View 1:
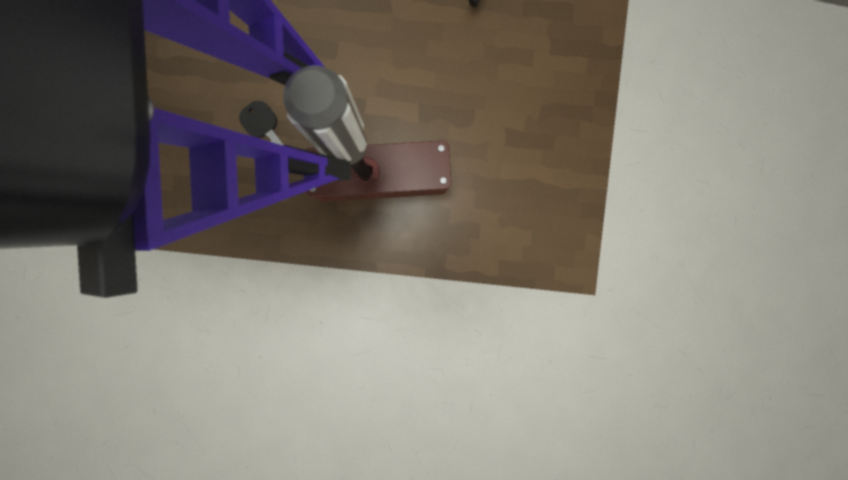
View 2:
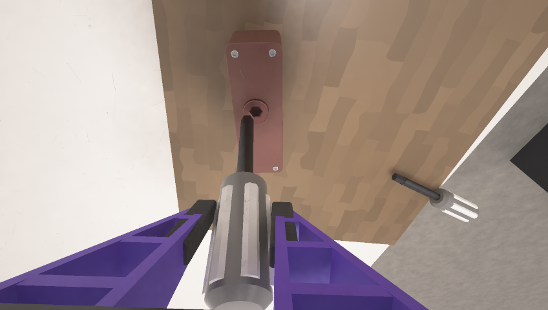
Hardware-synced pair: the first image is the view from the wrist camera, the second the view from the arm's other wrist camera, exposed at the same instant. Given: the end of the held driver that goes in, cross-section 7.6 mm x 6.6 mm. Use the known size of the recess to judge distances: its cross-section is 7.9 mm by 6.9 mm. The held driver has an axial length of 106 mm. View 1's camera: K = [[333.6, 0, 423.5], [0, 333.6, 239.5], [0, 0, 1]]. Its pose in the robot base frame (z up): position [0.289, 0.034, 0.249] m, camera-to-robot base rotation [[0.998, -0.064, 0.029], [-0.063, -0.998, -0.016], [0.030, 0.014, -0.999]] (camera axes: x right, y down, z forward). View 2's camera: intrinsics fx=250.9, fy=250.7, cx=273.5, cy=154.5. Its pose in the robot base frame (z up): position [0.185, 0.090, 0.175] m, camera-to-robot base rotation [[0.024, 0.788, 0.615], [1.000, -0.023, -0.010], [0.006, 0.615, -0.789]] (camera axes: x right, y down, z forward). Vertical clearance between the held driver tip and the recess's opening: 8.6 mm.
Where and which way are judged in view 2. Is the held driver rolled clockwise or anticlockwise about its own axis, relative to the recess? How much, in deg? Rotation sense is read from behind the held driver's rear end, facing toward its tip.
Clockwise, 2 degrees

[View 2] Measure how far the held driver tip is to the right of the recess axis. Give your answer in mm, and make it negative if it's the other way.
-4.6

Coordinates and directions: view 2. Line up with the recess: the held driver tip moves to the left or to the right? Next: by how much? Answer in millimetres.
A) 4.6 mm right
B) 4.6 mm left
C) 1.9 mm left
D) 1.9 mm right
A

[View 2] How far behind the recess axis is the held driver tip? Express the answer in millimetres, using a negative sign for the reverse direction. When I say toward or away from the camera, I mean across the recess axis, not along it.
1.1

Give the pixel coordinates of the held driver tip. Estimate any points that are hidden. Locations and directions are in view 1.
(365, 174)

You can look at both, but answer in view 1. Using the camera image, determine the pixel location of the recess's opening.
(366, 170)

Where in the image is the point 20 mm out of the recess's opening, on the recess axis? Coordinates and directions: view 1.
(361, 163)

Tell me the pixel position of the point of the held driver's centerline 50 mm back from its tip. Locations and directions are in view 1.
(349, 149)

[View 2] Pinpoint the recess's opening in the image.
(255, 112)

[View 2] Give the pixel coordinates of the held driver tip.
(247, 119)

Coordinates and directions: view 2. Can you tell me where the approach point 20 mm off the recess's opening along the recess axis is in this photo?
(254, 129)

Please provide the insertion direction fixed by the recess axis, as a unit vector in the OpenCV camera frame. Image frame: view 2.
[-0.01, -0.61, 0.79]

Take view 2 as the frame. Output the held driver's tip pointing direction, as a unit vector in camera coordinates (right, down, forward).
[-0.06, -0.61, 0.79]

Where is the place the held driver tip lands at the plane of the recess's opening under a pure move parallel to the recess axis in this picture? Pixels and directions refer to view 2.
(248, 113)

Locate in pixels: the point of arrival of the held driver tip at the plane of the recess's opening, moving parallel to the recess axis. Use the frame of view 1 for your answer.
(367, 177)
